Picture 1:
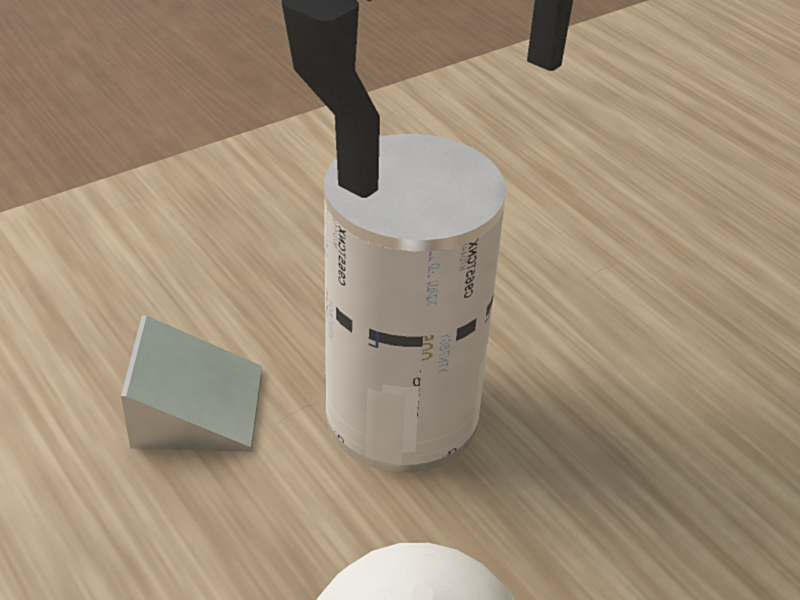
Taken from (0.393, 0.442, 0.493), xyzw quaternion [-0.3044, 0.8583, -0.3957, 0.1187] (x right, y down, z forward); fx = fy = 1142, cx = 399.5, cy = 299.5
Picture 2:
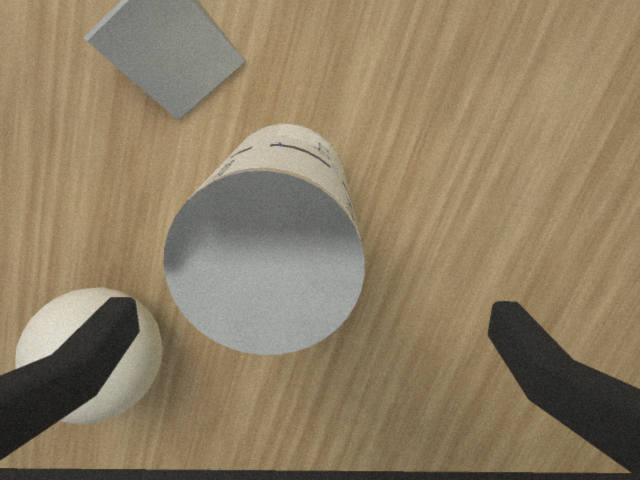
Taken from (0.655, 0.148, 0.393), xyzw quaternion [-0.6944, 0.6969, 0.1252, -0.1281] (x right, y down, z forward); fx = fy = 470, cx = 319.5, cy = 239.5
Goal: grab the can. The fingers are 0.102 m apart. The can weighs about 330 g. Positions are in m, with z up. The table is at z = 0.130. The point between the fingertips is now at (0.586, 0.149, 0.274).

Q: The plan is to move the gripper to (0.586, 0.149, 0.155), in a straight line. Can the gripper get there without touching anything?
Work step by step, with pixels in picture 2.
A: Path of the gripper's tip: (314, 318) to (315, 203)
Height above the table: 0.144 m to 0.025 m
After 0.095 m, the body of the gripper hits the can at (164, 255).
Answer: No
